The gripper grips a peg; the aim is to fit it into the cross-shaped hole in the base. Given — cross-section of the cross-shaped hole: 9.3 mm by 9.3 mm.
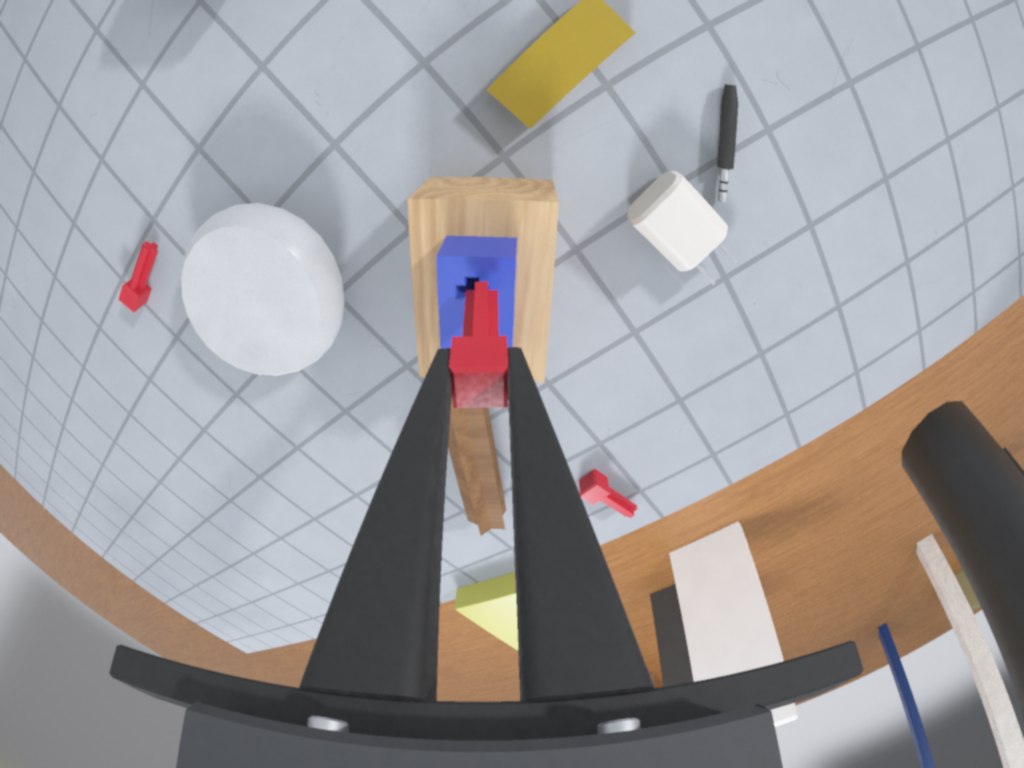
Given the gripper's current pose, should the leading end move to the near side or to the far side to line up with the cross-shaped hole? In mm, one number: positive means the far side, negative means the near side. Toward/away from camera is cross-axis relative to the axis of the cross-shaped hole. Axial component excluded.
2.3

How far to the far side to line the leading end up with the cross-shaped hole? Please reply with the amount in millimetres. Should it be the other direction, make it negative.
2.3

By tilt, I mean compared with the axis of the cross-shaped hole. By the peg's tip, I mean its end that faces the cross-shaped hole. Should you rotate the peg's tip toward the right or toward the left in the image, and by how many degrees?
Toward the right, 6°

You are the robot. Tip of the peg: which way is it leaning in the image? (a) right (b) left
b

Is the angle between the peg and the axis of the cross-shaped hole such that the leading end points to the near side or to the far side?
Near side

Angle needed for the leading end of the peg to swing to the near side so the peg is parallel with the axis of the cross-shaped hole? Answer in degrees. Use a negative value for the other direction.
-6
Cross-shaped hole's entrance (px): (472, 292)
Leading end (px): (482, 294)
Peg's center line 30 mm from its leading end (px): (480, 362)
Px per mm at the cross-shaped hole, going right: 3.4
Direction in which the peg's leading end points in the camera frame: [-0.03, -0.68, 0.74]
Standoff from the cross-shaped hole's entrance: 4.7 mm
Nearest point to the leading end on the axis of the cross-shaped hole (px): (470, 299)
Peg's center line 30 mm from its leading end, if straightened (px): (470, 349)
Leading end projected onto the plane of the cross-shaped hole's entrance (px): (483, 287)
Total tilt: 8°
